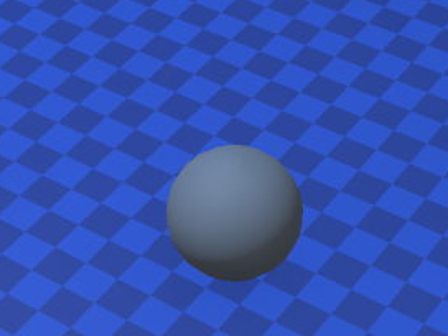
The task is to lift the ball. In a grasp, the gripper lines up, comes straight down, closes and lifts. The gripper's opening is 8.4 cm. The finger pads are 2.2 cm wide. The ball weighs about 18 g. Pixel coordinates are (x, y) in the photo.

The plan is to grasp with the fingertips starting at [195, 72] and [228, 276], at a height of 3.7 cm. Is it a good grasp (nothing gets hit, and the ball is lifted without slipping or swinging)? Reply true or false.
false
